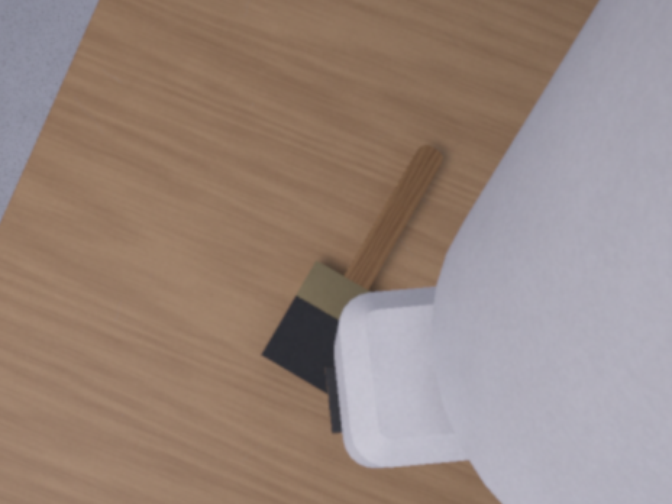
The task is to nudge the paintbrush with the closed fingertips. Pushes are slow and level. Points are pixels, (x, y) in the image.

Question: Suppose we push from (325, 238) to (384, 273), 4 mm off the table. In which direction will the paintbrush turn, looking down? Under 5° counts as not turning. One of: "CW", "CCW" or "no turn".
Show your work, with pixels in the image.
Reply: In the image, it goes mostly right.
The center of mass is at (351, 290).
The push's line passes above the center of mass.
Pushing right, above the center of mass, turns it clockwise.
Answer: CW
